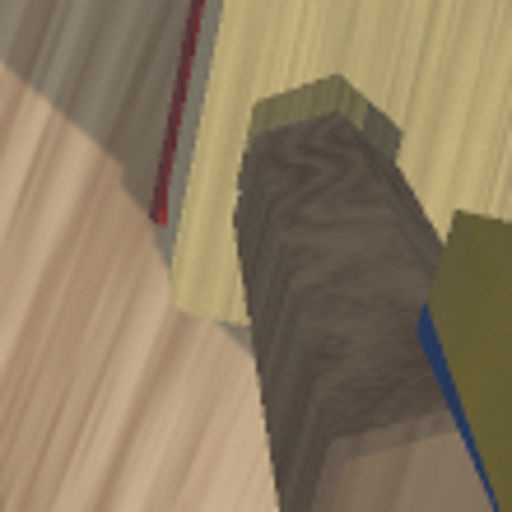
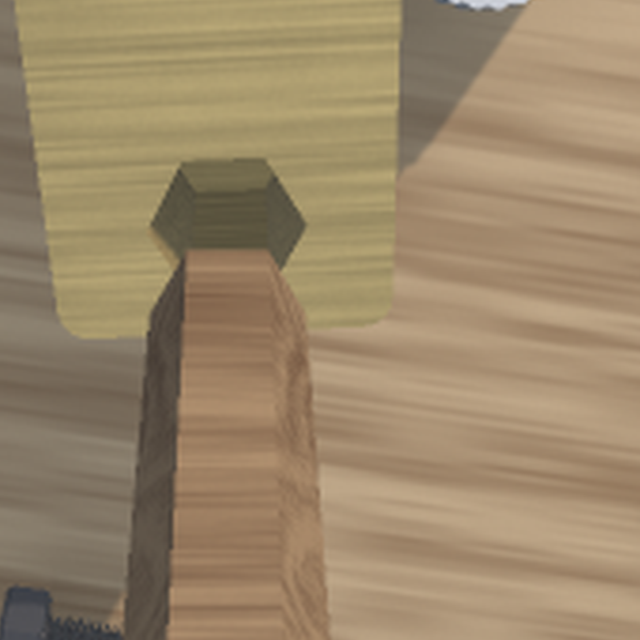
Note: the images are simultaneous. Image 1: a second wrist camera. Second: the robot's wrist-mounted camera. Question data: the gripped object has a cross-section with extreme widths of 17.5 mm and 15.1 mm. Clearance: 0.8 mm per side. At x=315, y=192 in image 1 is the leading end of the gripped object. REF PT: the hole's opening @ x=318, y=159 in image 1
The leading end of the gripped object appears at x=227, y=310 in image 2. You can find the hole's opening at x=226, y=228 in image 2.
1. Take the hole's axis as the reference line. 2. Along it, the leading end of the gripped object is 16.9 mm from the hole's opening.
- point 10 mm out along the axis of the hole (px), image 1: x=326, y=179
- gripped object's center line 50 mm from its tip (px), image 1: x=369, y=343
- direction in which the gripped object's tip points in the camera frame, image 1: [0.00, -0.35, 0.94]
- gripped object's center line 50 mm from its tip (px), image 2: x=226, y=584
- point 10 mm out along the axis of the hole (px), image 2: x=226, y=267
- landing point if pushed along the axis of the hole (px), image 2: x=228, y=243
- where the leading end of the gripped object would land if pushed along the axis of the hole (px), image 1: x=303, y=157
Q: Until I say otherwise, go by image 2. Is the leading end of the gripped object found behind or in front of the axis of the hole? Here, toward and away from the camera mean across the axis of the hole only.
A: behind
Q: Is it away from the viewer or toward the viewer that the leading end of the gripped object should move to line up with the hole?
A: toward
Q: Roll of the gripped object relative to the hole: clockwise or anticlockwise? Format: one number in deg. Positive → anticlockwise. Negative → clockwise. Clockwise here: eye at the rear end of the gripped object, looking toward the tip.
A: -3
